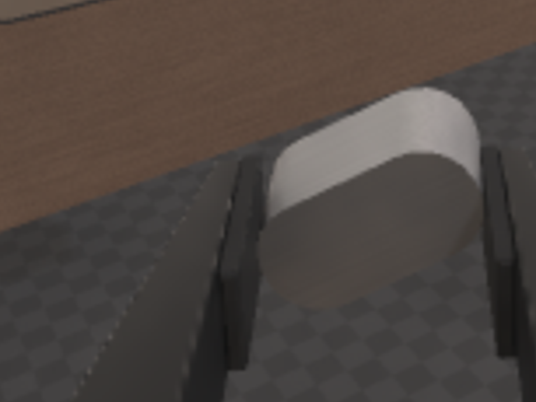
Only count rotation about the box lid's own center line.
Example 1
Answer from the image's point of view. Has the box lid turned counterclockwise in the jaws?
Yes
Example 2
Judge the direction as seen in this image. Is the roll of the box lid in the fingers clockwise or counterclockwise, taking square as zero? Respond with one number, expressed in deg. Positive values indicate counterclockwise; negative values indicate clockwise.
26
